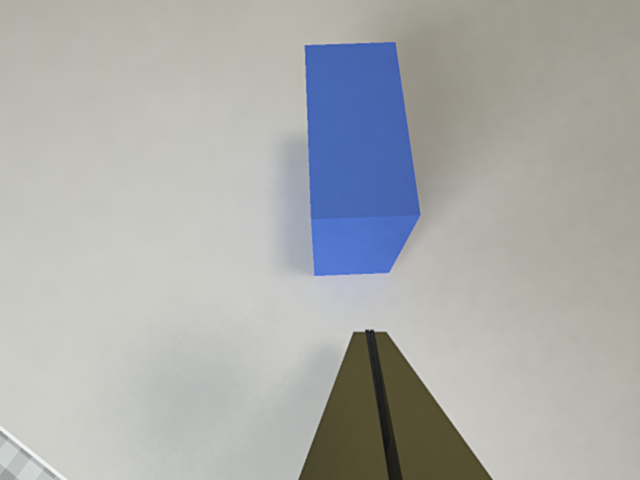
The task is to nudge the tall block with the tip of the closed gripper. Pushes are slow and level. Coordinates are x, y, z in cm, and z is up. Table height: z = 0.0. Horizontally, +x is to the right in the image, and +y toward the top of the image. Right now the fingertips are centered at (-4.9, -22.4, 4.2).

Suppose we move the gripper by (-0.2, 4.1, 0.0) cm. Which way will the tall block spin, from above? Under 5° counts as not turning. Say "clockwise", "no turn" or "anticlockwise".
no turn

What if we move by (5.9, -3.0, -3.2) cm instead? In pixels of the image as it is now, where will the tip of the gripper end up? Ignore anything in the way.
(524, 440)

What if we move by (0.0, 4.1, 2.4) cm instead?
(370, 193)

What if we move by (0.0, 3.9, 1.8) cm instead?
(368, 208)

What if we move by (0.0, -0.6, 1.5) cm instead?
(374, 361)

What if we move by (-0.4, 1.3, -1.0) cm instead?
(352, 310)

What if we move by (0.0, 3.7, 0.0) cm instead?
(364, 236)

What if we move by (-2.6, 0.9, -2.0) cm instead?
(290, 326)
